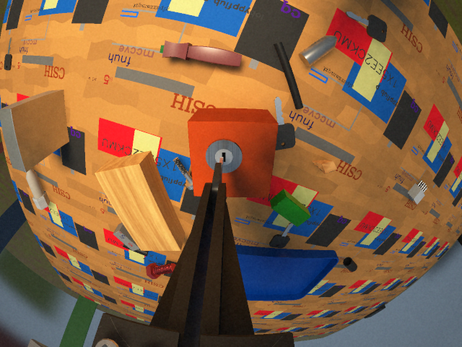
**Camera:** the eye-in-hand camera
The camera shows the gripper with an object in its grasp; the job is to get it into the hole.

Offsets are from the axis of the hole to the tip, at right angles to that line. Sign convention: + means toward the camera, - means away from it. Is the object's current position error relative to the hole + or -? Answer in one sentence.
The error is +.
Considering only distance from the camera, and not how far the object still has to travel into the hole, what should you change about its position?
Move it farther from the camera
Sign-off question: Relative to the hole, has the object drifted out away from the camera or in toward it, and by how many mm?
In toward the camera, 1.6 mm
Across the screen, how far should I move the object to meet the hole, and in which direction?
1.2 mm to the right
